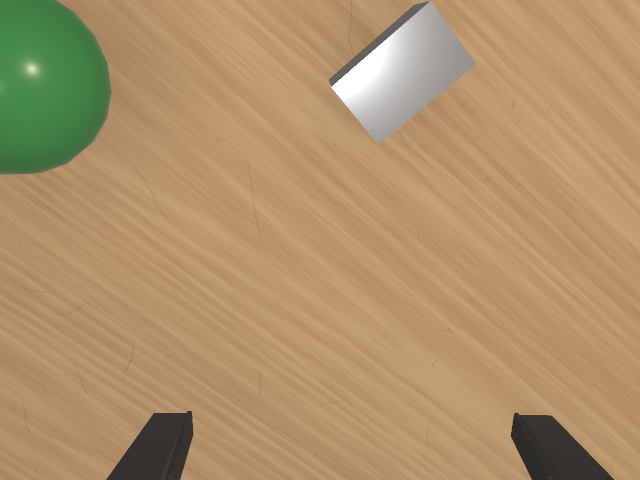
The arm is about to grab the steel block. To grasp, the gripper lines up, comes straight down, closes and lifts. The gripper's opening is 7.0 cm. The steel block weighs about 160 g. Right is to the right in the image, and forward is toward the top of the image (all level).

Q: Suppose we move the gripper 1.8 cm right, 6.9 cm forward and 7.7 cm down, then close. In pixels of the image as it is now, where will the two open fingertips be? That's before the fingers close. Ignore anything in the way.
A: (285, 69) and (516, 73)

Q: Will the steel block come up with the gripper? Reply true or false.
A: true
